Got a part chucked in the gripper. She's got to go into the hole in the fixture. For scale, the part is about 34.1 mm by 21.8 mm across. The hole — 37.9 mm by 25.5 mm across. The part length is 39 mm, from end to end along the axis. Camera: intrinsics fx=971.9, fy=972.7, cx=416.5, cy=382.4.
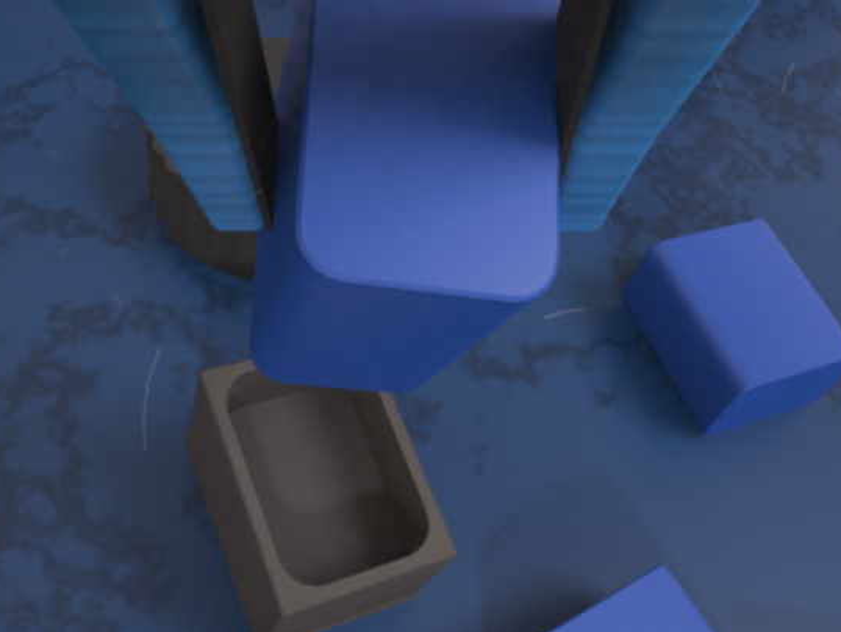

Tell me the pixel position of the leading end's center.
(347, 250)

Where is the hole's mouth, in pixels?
(327, 461)

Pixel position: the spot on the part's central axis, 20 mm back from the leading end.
(385, 185)

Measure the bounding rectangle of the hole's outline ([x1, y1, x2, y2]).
[216, 343, 440, 596]

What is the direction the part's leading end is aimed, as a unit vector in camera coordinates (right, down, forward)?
[-0.26, 0.20, 0.95]

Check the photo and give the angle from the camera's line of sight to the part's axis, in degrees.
22.3

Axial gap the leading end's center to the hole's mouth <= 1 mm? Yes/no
no

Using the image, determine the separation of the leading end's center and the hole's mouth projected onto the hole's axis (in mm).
49.9

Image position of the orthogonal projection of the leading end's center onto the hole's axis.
(397, 317)

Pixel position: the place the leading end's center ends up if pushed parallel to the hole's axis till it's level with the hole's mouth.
(292, 410)

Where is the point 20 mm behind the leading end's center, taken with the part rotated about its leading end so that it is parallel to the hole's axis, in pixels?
(383, 147)

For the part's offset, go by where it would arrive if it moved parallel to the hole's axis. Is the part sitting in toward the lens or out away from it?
out

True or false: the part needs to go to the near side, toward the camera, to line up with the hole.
True

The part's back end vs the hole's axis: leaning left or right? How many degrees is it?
4.8° right

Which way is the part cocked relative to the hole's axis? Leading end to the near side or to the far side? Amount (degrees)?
11.8° to the far side

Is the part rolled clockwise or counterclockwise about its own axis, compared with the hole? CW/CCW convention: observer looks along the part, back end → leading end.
clockwise

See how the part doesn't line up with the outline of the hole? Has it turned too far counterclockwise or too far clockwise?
clockwise

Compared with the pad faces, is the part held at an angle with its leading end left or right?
left
